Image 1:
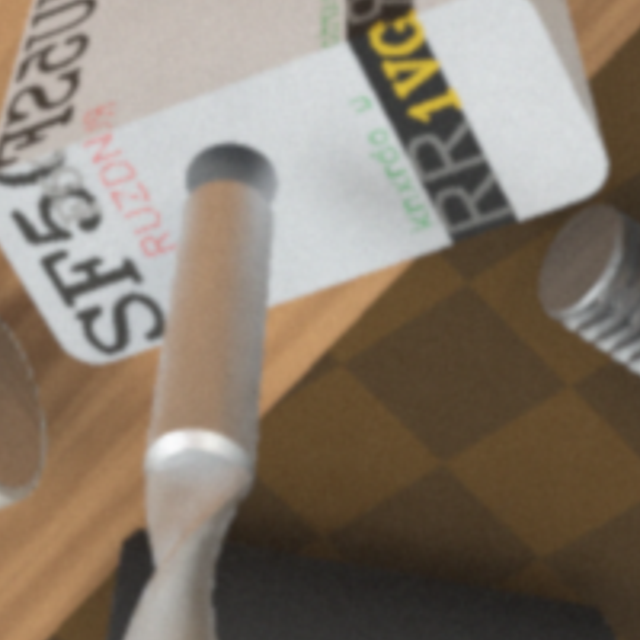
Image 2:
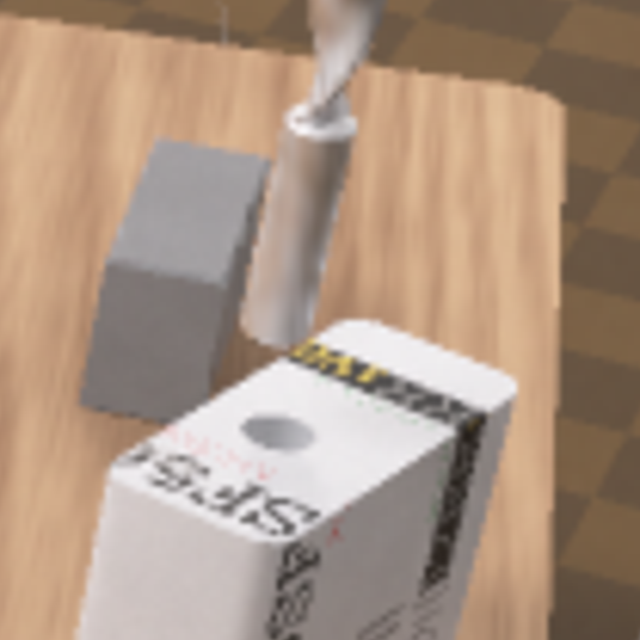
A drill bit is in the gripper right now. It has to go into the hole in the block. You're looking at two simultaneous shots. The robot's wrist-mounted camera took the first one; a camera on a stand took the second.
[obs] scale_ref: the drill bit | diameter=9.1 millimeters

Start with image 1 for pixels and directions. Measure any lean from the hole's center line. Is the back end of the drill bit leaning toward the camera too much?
No
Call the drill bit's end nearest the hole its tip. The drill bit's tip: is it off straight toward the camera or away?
Toward, by 3°.
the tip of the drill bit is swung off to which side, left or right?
right
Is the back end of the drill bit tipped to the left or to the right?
left
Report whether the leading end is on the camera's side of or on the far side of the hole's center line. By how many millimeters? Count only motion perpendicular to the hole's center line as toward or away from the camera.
camera's side, 5.6 mm
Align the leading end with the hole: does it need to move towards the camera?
no
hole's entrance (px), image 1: (231, 181)
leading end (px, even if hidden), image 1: (228, 211)
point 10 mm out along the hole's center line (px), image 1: (227, 243)
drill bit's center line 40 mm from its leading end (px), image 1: (188, 560)
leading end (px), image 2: (274, 332)
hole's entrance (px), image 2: (278, 432)
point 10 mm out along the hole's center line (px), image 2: (292, 366)
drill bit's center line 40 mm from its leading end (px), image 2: (334, 62)
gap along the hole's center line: 12.2 mm
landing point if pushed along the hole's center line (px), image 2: (257, 412)
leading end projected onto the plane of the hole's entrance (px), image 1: (233, 137)
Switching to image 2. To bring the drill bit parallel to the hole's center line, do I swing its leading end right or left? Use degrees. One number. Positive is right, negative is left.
1
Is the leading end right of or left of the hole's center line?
left
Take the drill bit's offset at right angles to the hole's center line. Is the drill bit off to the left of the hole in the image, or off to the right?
It's off to the left.
